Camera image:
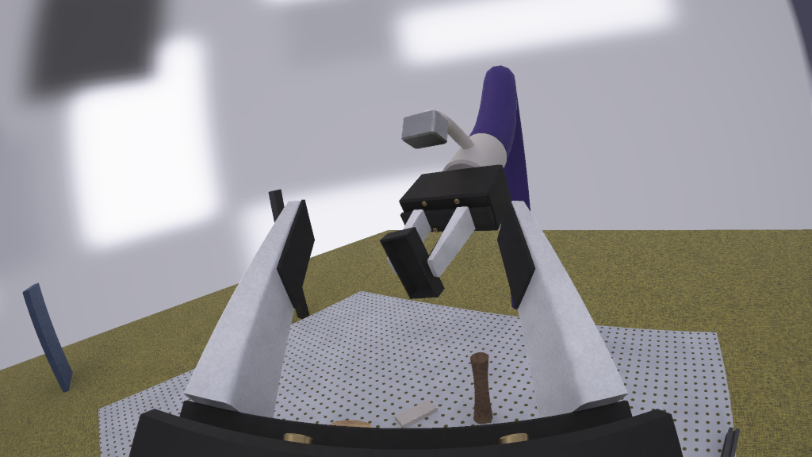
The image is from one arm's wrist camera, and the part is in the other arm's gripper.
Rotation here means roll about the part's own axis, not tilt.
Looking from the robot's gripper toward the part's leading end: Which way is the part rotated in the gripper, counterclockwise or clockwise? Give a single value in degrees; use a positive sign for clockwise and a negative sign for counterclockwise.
10
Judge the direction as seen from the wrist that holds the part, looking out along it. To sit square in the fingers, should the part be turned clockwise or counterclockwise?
Counterclockwise
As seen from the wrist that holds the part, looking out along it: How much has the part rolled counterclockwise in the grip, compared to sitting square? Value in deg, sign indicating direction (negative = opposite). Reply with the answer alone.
-10
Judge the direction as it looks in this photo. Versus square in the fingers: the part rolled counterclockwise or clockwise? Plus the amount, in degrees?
10° counterclockwise
